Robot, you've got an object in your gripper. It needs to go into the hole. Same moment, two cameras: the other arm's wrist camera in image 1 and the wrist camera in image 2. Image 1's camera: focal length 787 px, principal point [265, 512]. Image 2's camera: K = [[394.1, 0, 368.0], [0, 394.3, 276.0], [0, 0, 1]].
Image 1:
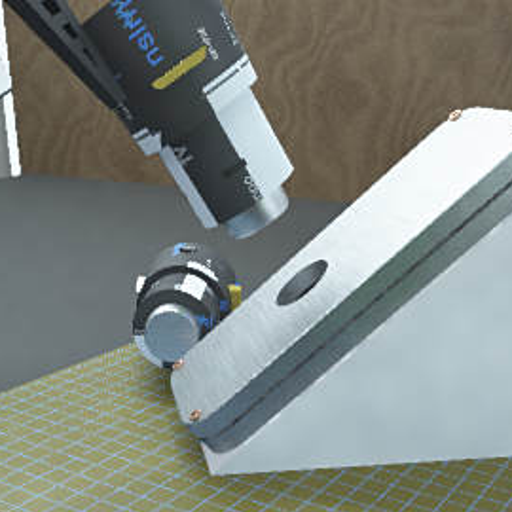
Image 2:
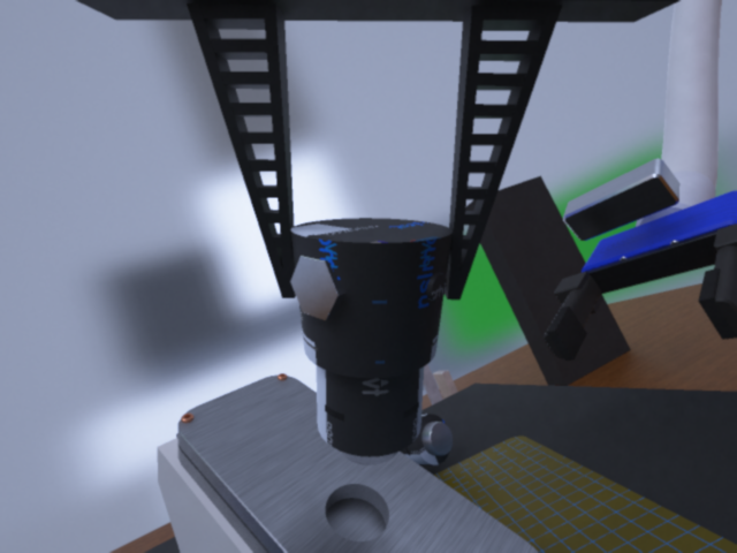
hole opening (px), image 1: [301, 283]
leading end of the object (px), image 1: [261, 220]
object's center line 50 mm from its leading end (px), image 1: [164, 55]
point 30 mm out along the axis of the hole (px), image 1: [241, 207]
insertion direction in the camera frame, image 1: [0.62, 0.60, 0.50]
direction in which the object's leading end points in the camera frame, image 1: [0.52, 0.71, 0.48]
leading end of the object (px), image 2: [369, 442]
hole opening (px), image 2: [357, 510]
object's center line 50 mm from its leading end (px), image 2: [370, 286]
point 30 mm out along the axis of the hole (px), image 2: [371, 433]
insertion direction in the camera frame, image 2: [-0.15, 0.94, 0.32]
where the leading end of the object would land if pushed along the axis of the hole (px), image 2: [358, 501]
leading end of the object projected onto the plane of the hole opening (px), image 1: [308, 280]
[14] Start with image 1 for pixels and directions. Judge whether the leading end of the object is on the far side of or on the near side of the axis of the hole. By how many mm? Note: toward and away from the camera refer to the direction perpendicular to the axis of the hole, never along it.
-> near side, 3 mm
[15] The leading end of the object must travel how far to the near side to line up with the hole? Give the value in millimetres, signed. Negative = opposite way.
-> -3
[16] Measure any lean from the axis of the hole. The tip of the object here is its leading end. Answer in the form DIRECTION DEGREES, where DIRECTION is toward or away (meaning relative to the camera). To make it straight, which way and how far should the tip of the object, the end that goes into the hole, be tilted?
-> away 3
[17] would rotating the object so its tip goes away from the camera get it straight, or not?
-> yes
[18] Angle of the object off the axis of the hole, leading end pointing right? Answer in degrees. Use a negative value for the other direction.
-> -8
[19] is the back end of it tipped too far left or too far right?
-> right
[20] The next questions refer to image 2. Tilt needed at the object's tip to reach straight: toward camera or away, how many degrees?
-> Away, 2°
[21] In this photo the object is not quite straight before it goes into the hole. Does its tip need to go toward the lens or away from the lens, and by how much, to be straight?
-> Away from the lens, 2°
